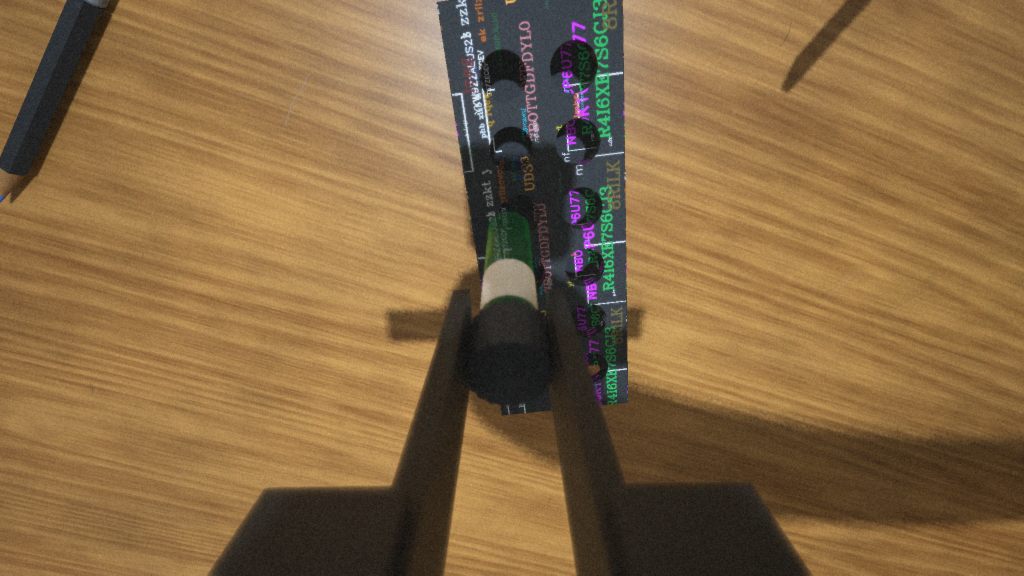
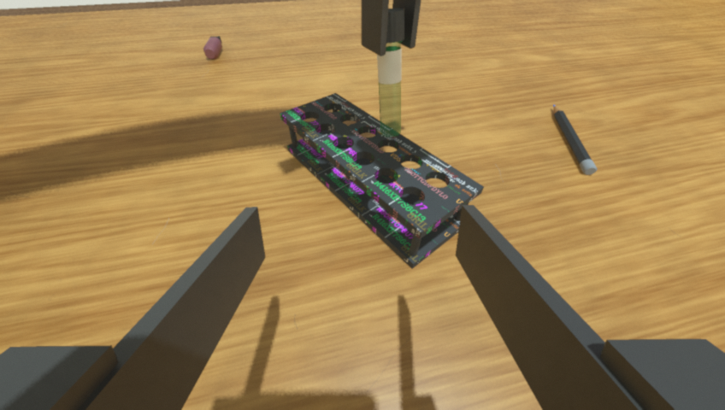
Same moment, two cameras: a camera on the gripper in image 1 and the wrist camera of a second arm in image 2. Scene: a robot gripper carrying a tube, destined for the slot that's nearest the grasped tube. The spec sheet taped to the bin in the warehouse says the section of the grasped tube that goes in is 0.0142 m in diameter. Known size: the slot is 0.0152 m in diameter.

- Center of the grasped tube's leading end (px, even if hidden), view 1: (508, 229)
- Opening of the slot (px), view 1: (518, 216)
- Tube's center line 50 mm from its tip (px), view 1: (508, 312)
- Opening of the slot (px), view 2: (388, 145)
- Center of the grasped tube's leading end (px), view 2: (390, 133)
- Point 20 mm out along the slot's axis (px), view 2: (390, 120)
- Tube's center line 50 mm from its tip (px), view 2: (389, 54)
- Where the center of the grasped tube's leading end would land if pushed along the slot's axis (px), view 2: (390, 141)
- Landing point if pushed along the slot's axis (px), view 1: (508, 224)
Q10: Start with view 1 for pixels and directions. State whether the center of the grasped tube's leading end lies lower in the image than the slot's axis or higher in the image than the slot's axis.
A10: Lower
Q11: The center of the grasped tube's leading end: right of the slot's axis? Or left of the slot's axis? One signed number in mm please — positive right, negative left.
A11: -4
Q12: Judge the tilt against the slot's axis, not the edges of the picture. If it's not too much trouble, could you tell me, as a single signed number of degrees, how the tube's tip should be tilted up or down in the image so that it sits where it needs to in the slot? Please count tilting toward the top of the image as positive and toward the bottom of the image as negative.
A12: -9.6°
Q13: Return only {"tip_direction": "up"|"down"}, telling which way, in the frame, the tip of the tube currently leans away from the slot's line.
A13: {"tip_direction": "up"}
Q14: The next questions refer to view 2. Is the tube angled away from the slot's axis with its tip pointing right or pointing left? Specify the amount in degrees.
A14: Right, 6.0 deg
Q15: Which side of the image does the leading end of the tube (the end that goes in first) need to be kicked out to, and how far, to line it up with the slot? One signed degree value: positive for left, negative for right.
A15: 6.0°
